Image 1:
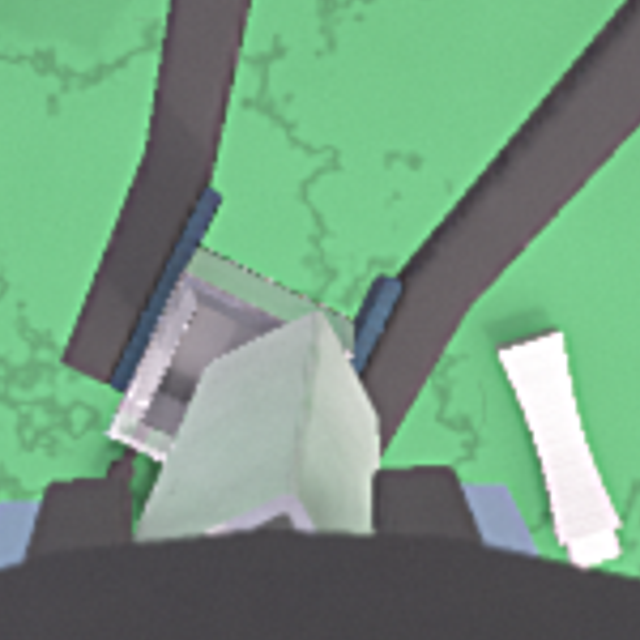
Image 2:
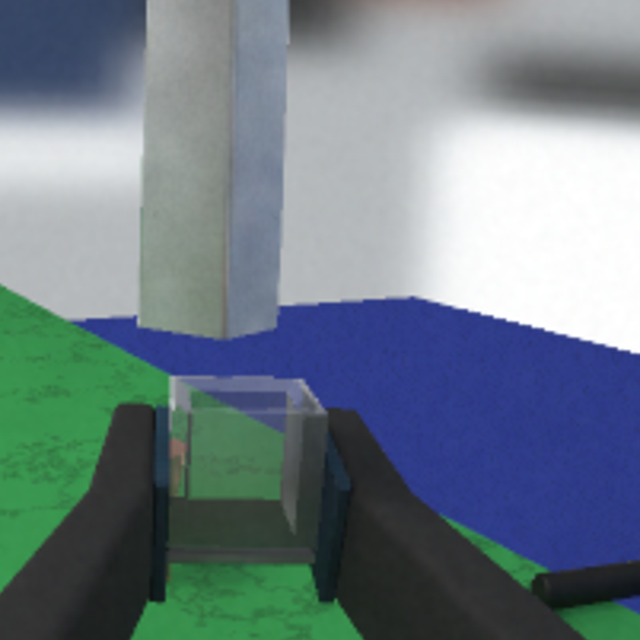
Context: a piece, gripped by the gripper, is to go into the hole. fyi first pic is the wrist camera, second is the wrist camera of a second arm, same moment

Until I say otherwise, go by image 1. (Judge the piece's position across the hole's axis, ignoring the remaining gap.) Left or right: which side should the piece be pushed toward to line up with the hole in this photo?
left
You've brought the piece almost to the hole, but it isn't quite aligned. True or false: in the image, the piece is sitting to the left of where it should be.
False
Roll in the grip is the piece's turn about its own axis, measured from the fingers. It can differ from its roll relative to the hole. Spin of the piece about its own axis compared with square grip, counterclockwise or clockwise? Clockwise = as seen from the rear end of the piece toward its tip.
counterclockwise
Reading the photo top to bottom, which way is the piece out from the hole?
Toward the top
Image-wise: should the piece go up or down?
Down
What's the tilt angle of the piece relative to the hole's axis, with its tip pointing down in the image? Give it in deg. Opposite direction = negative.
0
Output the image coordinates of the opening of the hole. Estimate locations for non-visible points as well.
(227, 395)
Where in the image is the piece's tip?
(291, 396)
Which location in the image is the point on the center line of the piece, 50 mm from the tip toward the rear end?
(268, 517)
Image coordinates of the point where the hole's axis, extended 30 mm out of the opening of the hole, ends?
(206, 456)
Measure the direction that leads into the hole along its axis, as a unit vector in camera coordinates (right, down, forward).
[0.06, -0.20, 0.98]
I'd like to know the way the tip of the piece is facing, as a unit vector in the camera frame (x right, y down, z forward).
[0.06, -0.20, 0.98]
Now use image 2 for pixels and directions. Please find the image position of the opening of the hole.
(243, 392)
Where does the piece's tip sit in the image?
(208, 326)
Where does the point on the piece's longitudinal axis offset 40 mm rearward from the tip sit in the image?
(217, 44)
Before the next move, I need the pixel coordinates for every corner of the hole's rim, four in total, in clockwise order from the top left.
(189, 379), (288, 381), (304, 406), (192, 404)
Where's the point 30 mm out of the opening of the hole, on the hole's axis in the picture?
(252, 192)
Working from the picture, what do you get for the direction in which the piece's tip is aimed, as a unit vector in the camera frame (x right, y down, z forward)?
[-0.03, 0.99, 0.13]
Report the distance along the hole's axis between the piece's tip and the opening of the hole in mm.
10.8 mm
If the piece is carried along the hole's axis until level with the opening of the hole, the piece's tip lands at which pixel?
(205, 400)
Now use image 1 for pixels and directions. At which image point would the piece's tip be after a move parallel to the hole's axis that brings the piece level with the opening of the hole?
(295, 376)
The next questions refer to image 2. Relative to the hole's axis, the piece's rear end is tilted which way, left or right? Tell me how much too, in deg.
0°
